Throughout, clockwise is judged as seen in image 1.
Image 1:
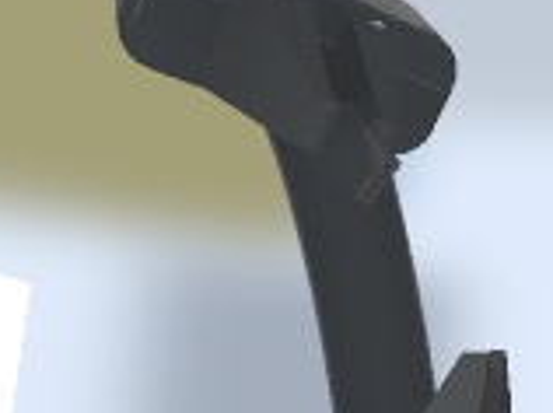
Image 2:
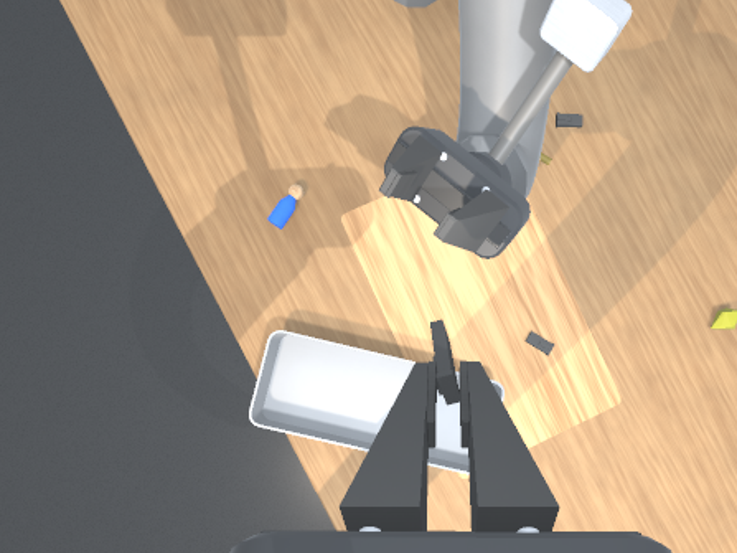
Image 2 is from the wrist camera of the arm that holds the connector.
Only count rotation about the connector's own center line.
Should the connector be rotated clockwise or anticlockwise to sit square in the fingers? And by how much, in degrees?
Anticlockwise, 13.1 deg
